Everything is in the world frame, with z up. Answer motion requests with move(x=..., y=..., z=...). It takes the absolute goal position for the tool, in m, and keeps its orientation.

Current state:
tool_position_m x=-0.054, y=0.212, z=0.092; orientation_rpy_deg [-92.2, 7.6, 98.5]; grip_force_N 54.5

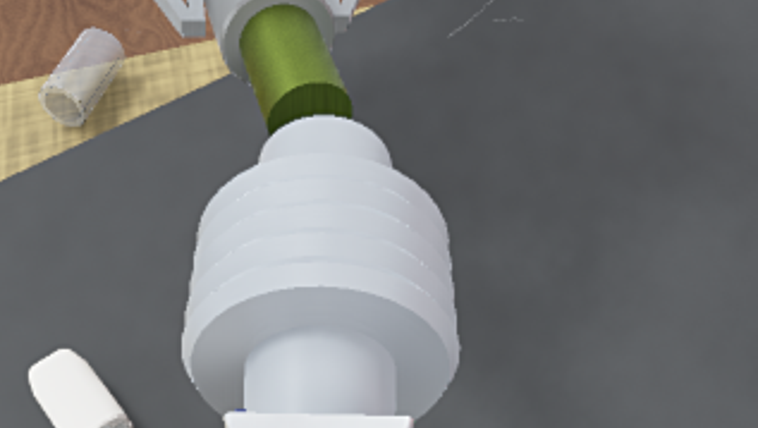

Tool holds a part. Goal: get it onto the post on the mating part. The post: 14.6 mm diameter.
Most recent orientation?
[-92.2, 7.6, 98.5]
